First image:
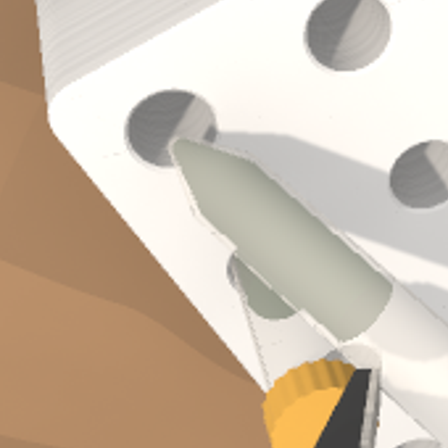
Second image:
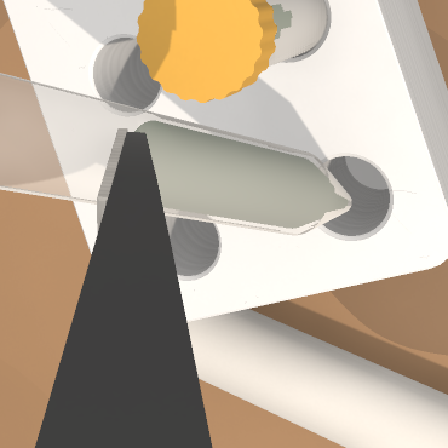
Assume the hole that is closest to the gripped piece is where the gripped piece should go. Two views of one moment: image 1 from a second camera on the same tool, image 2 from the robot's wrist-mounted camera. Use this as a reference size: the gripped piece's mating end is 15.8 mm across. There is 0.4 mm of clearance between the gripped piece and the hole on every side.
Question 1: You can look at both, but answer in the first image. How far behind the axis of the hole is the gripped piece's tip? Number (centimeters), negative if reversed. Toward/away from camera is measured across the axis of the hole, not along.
0.0

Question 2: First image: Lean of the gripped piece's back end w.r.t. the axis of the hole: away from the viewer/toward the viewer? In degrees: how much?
away, 21°

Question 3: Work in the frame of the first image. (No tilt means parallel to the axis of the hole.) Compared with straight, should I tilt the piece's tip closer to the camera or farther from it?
Farther from the camera.

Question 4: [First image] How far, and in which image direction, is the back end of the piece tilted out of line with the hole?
27° to the right

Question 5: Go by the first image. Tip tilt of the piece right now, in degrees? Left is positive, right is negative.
+27°
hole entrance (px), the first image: [173, 132]
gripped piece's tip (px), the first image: [176, 143]
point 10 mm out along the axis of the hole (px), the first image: [180, 158]
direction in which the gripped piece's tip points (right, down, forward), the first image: [-0.72, -0.61, 0.33]
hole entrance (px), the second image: [347, 197]
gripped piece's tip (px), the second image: [343, 202]
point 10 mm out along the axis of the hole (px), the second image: [337, 210]
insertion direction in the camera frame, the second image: [0.36, -0.14, 0.92]
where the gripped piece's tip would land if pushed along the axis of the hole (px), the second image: [347, 197]
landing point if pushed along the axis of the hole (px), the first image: [173, 132]
